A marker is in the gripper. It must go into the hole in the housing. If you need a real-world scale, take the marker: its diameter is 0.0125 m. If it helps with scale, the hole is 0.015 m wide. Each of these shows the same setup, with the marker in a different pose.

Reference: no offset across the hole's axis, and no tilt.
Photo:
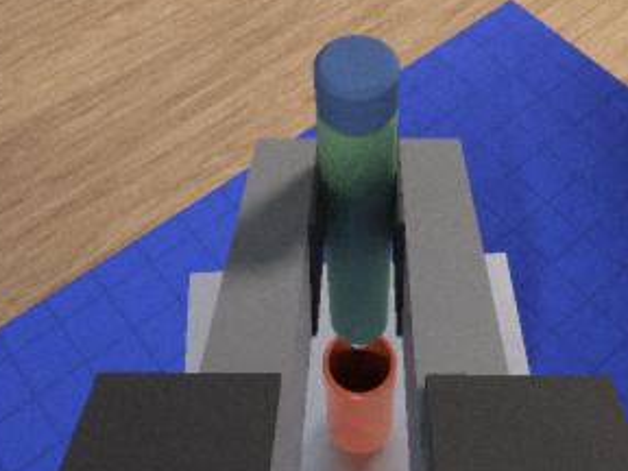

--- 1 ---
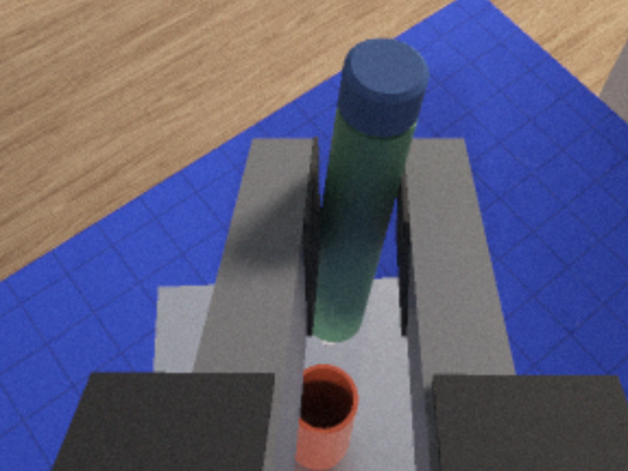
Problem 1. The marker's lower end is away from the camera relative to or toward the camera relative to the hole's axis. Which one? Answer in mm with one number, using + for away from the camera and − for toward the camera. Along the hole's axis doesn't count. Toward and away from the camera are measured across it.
4
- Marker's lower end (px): (327, 344)
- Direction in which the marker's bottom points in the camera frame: [-0.11, 0.61, 0.78]

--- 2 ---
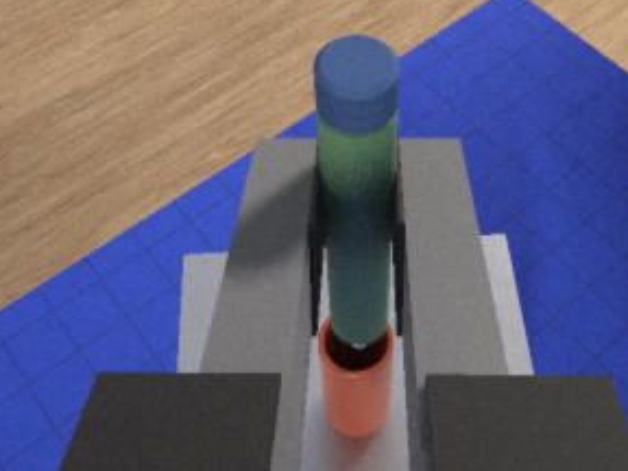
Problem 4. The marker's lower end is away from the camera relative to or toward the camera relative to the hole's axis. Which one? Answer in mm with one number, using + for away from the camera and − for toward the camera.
-2
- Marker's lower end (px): (359, 347)
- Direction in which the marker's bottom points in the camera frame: [0.01, 0.63, 0.78]

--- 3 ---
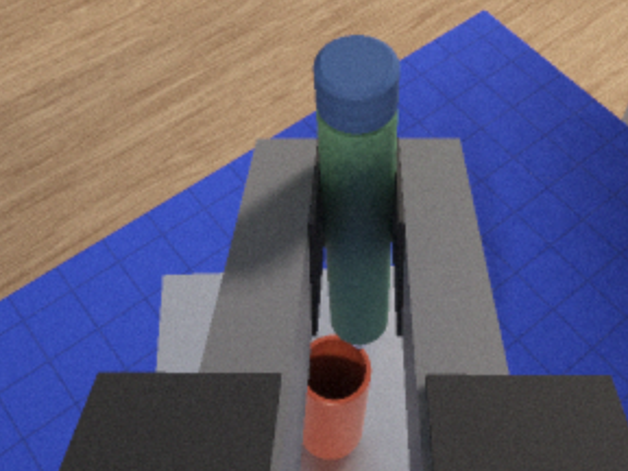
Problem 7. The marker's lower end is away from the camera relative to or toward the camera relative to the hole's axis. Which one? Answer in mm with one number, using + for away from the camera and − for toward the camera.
1
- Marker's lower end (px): (359, 347)
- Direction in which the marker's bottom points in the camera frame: [0.01, 0.63, 0.78]

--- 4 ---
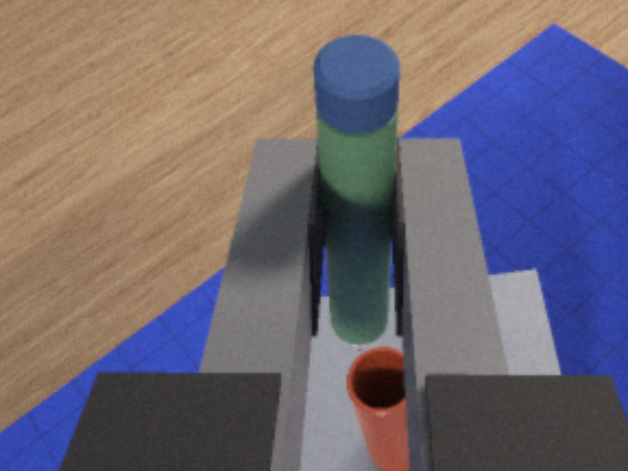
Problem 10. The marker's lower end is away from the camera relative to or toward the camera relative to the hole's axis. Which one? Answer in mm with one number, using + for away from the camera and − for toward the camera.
0
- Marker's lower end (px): (359, 347)
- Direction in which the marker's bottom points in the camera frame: [0.01, 0.63, 0.78]

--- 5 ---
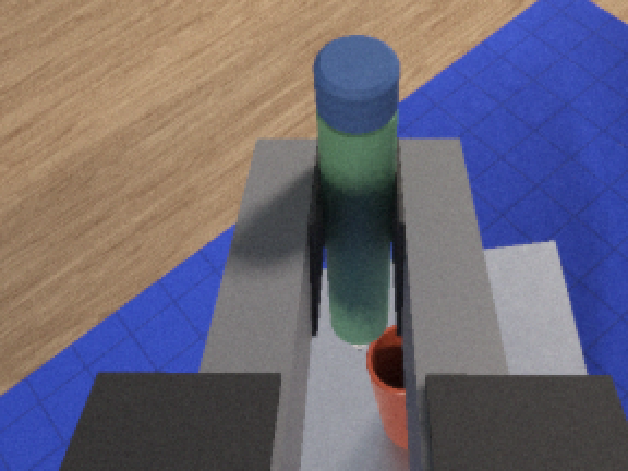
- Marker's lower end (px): (359, 347)
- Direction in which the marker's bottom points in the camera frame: [0.01, 0.63, 0.78]
